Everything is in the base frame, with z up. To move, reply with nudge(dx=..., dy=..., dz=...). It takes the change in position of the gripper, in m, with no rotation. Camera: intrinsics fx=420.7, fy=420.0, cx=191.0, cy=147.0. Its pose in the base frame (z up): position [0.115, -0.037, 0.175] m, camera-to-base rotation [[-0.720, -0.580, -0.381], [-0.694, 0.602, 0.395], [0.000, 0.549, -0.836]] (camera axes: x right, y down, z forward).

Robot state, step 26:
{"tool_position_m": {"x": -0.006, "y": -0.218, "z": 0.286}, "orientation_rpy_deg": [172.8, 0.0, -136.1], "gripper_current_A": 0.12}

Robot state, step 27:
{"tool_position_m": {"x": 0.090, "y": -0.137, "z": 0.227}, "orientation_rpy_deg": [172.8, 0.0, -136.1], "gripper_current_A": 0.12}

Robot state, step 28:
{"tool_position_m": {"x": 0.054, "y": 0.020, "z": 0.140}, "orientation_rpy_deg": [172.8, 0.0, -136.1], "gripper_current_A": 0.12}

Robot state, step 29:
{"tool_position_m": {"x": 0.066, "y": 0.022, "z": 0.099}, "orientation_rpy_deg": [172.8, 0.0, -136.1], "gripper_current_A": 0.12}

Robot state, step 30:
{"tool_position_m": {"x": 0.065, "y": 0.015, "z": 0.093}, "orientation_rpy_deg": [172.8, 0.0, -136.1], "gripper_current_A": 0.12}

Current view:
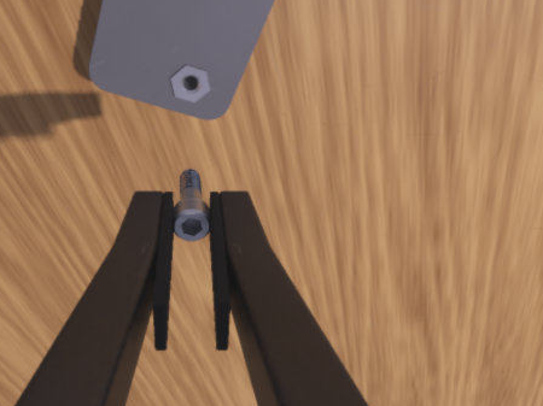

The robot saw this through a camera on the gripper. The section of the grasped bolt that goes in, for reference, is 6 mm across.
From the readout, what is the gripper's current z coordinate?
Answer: 0.093 m
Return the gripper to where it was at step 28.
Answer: nudge(dx=-0.011, dy=0.005, dz=0.047)
